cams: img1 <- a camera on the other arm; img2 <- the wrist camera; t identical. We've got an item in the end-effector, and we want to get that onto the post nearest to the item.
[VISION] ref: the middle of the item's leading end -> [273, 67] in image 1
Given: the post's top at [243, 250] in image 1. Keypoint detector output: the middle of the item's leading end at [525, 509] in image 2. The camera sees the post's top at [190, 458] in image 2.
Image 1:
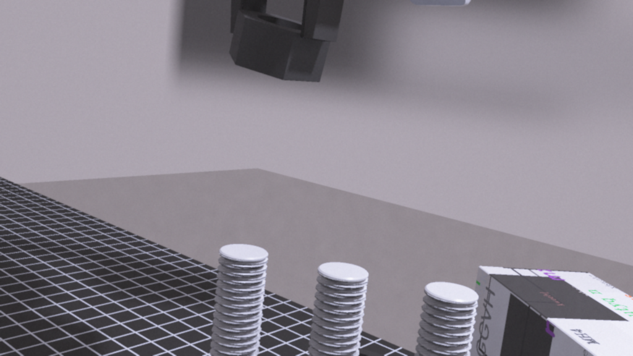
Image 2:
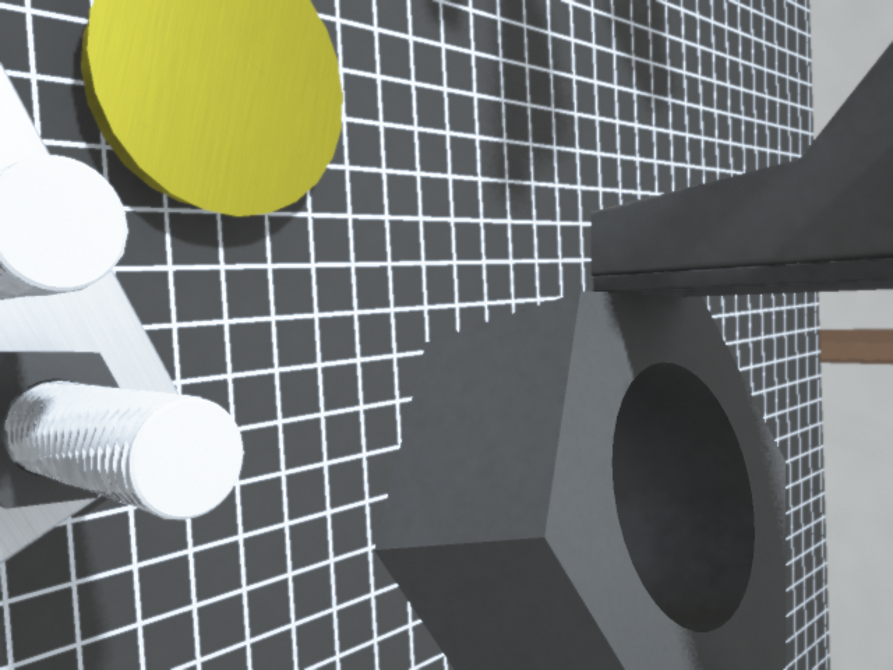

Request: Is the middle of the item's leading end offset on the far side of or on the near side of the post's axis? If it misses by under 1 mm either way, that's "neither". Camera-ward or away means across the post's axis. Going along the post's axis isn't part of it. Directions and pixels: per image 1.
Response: neither
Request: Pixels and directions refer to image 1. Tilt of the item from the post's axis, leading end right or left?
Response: left
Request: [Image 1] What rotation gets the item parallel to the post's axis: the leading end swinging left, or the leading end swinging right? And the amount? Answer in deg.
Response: right, 8 degrees
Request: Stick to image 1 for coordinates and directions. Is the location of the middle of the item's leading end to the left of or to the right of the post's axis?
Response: right
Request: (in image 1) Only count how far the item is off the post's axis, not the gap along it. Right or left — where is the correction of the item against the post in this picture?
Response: Left
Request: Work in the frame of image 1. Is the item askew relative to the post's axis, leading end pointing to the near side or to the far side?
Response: far side
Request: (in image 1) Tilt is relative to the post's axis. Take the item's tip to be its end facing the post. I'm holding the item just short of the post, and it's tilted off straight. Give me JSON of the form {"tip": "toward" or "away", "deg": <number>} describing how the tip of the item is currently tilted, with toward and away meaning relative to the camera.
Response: {"tip": "away", "deg": 11}
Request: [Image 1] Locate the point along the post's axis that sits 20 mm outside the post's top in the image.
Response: [247, 209]
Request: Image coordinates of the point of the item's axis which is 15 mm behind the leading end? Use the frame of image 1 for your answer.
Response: [281, 34]
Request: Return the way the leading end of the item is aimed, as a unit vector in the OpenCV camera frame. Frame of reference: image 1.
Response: [-0.25, 0.91, 0.33]
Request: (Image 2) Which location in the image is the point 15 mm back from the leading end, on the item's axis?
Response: [640, 497]
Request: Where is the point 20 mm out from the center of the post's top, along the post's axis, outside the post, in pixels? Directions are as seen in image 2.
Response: [245, 471]
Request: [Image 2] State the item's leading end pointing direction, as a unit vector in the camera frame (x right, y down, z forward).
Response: [-0.69, 0.23, 0.68]
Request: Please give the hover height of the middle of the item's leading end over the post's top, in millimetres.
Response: 86.3 mm
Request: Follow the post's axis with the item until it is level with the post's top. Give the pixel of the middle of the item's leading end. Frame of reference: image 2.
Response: [171, 439]
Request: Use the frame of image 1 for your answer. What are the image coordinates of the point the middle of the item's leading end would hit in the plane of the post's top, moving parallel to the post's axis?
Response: [255, 252]
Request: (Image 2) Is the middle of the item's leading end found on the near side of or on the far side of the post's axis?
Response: near side
